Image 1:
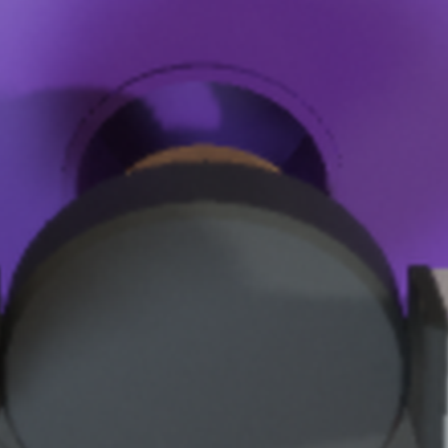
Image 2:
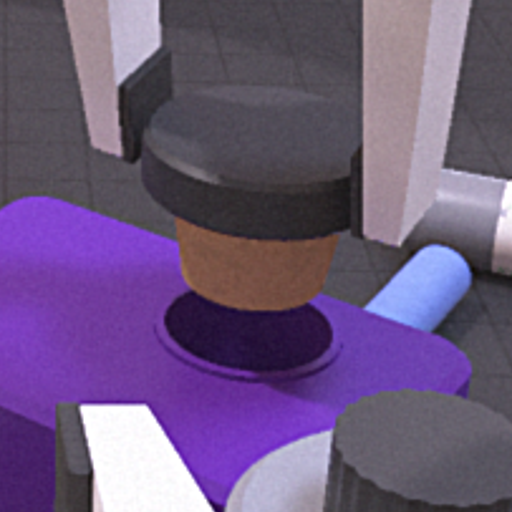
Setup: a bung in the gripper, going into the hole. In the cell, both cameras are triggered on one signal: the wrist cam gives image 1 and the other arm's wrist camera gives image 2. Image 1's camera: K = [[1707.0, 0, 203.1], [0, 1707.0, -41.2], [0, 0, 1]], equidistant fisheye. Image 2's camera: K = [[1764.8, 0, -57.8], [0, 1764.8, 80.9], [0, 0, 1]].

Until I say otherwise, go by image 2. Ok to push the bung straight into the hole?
Yes. It's lined up and straight, so guide it straight in.
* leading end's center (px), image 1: (203, 242)
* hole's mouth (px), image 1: (202, 195)
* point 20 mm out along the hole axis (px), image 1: (201, 297)
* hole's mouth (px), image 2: (247, 325)
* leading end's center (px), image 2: (252, 273)
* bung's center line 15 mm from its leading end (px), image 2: (259, 190)
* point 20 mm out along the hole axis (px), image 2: (258, 217)
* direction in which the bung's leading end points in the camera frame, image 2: [-0.01, 0.92, 0.40]
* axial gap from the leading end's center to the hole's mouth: 9.6 mm
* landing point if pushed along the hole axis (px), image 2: (247, 325)
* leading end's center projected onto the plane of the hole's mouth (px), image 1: (203, 196)
